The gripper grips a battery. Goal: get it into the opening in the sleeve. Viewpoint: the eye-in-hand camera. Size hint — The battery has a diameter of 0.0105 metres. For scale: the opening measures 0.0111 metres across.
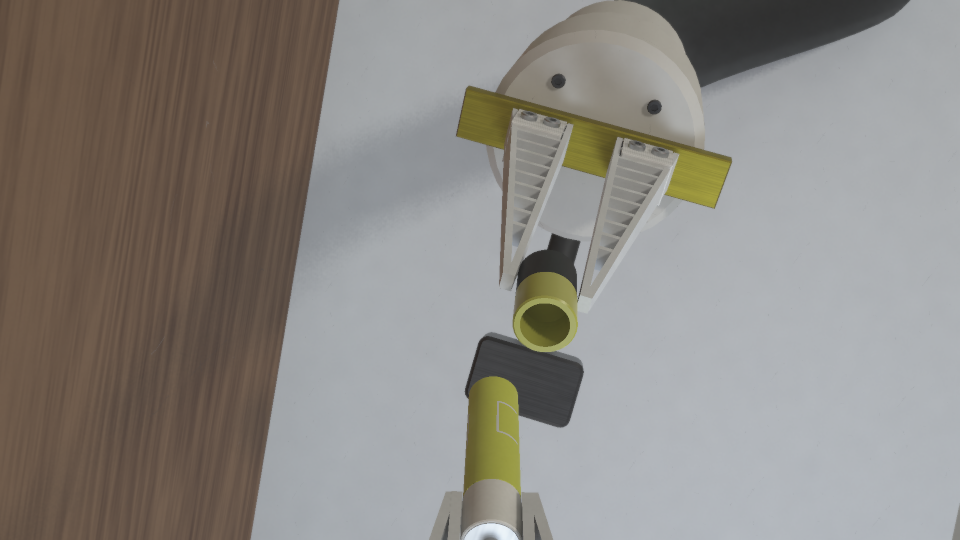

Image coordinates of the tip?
(493, 396)
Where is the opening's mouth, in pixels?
(544, 325)
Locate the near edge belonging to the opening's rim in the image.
(547, 303)
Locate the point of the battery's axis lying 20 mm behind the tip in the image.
(492, 455)
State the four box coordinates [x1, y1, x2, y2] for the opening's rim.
[519, 303, 569, 346]
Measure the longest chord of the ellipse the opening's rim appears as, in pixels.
50
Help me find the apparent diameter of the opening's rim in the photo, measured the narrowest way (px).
43
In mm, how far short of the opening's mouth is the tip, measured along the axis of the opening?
13.5 mm
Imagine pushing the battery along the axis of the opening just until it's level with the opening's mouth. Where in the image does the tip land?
(497, 362)
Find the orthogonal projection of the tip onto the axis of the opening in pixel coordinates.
(543, 357)
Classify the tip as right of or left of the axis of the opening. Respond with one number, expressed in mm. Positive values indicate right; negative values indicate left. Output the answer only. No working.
-9.7
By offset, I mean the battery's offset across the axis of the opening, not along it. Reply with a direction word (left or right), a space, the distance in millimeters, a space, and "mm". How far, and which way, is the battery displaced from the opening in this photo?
left 9.7 mm
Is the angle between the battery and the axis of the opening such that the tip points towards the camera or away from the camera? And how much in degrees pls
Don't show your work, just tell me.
1° away
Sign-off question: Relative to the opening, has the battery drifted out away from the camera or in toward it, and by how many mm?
Out away from the camera, 10.8 mm
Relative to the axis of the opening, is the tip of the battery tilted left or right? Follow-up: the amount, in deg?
4° left
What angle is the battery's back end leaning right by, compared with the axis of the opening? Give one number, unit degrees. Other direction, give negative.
4
